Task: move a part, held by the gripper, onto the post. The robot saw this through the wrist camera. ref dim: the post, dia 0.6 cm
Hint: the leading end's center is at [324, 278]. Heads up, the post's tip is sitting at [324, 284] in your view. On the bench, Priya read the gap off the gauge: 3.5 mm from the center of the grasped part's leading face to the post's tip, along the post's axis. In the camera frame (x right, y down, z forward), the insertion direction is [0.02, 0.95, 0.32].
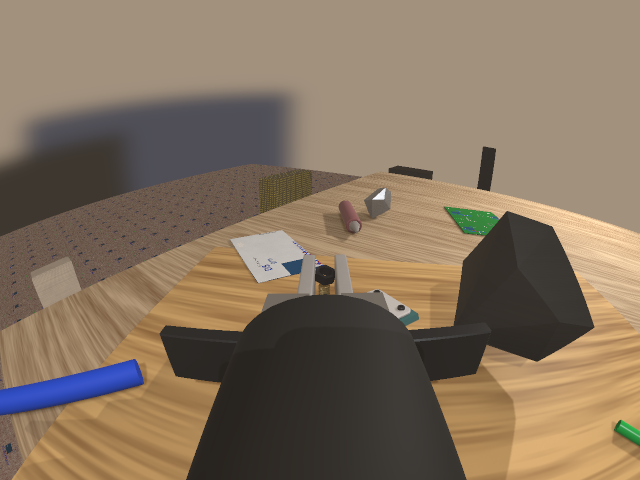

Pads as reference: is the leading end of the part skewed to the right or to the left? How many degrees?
left, 11°

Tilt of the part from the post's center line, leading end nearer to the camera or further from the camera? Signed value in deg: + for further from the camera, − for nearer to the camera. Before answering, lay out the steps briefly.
Leading end at [324, 278]
10 mm back along its center line: [327, 263]
If it were straight, that would be at [323, 261]
The difference has a component of 1.9 px nearer to the camera
At about 0.79 px/mm, that's 1.9 / 0.79 = 2.4 mm
Its tail end leans asin(2.4 / 10) = 14° that way, so its leading end points further from the camera
Answer: 14

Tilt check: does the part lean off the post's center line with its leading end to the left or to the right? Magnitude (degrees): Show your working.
Leading end at [324, 278]
10 mm back along its center line: [327, 263]
If it were straight, that would be at [323, 261]
The difference has a component of 3.7 px to the right
At about 2.01 px/mm, that's 3.7 / 2.01 = 1.8 mm
Its tail end leans asin(1.8 / 10) = 10° that way, so its leading end points to the left
Answer: left, 10°
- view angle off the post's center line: 62°
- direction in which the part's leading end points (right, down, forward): [-0.17, 0.83, 0.54]
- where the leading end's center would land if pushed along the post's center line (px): [324, 284]
